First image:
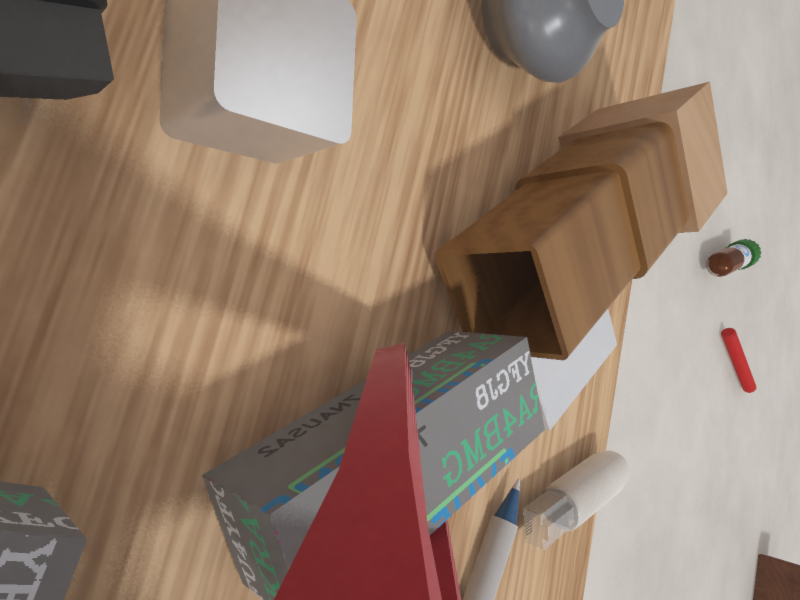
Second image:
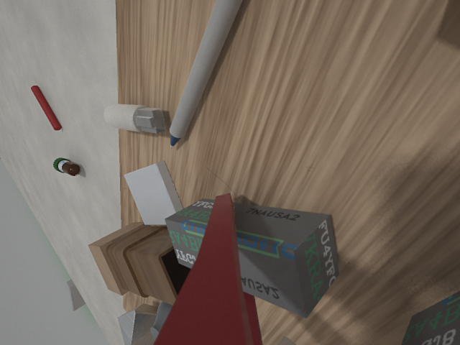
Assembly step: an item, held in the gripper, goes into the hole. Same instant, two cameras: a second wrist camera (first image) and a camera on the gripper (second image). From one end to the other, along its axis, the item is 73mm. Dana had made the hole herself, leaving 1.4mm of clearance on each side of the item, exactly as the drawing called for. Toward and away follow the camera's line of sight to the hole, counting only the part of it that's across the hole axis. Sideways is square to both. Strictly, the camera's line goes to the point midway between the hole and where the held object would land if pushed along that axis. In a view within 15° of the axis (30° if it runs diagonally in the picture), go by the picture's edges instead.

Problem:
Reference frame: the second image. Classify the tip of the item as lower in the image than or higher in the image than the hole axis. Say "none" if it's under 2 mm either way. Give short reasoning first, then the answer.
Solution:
Tip at [190, 229], hole at [192, 266]
Gap along the axis ≈ 5.3 mm
Pushed straight in, it lands at [185, 229]
Its miss has a component of 36.1 px toward the top of the picture
Scale that way ≈ 1.94 px/mm
Offset = 36.1 / 1.94 = 18.6 mm
So: higher
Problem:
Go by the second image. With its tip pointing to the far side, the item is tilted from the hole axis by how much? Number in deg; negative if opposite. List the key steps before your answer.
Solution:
If it were straight, the item would be seen about 32° from end-on
It's seen about 38° from end-on
Its back end leans 38 - 32 = 6° to the far side, so its tip points to the near side
So: -6
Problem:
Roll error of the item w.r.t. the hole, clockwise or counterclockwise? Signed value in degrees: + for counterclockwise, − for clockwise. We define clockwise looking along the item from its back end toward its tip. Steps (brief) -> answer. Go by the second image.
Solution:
Across its tip, its midline runs from [184, 208] to [197, 250]
Matched to the hole, that would run from [184, 208] to [197, 250]
So it's rolled about 0°
So: 0
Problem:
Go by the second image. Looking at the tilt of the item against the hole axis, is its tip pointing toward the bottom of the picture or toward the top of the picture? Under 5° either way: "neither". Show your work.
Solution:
Tip at [190, 229]
50 mm back along its center line: [266, 249]
If it were straight, that would be at [259, 228]
The difference has a component of 20.0 px toward the bottom of the picture
At about 2.61 px/mm, that's 20.0 / 2.61 = 7.7 mm
Its back end leans asin(7.7 / 50) = 9° that way, so its tip points toward the top of the picture
So: up
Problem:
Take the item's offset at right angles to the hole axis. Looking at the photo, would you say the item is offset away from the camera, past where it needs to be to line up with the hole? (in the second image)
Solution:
No
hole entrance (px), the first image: [498, 303]
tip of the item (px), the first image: [495, 377]
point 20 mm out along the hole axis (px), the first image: [450, 348]
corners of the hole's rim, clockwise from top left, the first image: [438, 256], [530, 250], [562, 355], [472, 346]
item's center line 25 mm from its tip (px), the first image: [432, 424]
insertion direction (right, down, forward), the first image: [0.63, -0.51, 0.58]
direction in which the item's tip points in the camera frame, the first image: [0.69, -0.34, 0.64]
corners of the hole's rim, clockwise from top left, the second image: [160, 257], [202, 230], [220, 274], [181, 305]
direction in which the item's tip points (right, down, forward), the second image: [-0.70, -0.01, 0.72]
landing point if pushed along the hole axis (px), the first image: [506, 366]
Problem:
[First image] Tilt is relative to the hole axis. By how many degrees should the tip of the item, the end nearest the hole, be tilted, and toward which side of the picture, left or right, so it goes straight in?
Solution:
8° to the left
